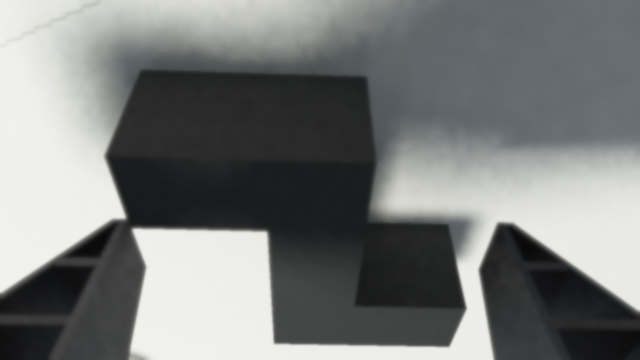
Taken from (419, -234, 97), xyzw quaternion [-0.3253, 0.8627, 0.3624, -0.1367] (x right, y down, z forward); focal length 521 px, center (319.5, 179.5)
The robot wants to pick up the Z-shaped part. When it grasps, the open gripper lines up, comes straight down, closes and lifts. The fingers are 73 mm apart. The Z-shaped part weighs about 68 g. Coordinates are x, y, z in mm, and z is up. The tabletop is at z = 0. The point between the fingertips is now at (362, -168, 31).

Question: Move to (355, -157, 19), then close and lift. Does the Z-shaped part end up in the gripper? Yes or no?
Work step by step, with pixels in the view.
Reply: Open fingertips: (156, 236) and (458, 239)
Their height above the table: 19 mm
Way in: clear.
The fingers overlap it by 9 mm from their tips.
Width at the pads: 20 mm
Once gripped, the pads press on it head-on.
Weight: about 68 g
Center of mass: (314, 226), 2 mm horizontally from the middle of where it's gripped
The pads can hold that.
Answer: Yes

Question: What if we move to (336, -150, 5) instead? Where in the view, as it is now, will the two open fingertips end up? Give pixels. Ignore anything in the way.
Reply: (216, 238) and (470, 240)

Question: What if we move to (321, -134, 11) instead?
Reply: (226, 296) and (463, 298)

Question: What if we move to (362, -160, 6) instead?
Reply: (147, 178) and (439, 181)

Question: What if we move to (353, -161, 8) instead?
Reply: (182, 200) and (469, 203)

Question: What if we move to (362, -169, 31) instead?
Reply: (141, 240) and (493, 243)

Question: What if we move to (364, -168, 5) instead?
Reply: (158, 157) and (460, 160)

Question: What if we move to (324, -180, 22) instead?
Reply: (315, 255) and (614, 257)
